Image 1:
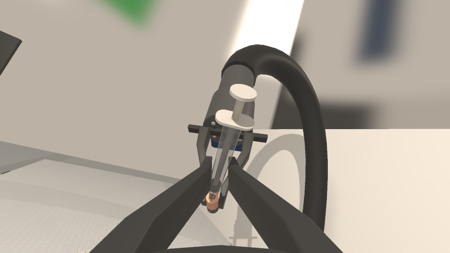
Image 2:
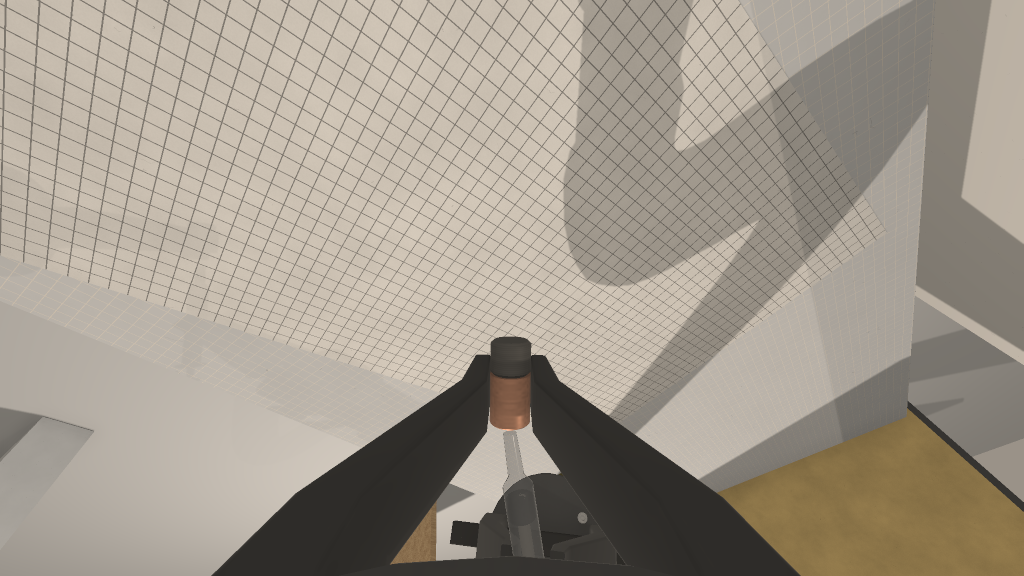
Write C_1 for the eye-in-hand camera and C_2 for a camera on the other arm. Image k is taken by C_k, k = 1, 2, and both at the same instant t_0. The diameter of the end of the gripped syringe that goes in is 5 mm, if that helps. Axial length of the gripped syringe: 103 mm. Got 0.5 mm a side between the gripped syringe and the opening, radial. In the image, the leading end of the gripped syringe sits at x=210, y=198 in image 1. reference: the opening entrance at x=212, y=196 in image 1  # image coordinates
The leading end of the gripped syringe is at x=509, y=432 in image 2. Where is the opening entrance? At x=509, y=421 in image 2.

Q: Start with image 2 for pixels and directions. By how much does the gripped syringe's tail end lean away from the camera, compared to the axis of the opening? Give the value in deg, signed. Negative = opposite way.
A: -2.1

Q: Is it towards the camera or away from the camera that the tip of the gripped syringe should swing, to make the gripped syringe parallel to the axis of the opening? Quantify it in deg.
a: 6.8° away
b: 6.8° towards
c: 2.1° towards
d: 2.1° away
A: c
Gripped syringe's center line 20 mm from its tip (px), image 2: x=519, y=497
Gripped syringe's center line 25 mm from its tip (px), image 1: x=215, y=184
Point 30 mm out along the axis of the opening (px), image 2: x=508, y=520

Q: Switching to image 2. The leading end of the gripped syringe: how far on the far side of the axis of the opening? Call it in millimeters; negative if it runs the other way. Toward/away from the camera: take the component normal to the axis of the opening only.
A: 4.1

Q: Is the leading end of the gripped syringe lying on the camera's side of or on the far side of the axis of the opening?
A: Far side
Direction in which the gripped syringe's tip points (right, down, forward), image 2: [-0.15, -0.99, -0.04]
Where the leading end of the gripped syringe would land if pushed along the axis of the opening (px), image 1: x=211, y=201
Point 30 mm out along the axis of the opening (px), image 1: x=210, y=179
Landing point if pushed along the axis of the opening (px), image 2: x=509, y=415
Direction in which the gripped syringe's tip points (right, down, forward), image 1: [-0.19, 0.72, 0.67]
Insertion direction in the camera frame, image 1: [-0.02, 0.73, 0.68]
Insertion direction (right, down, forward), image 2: [0.01, -1.00, -0.07]
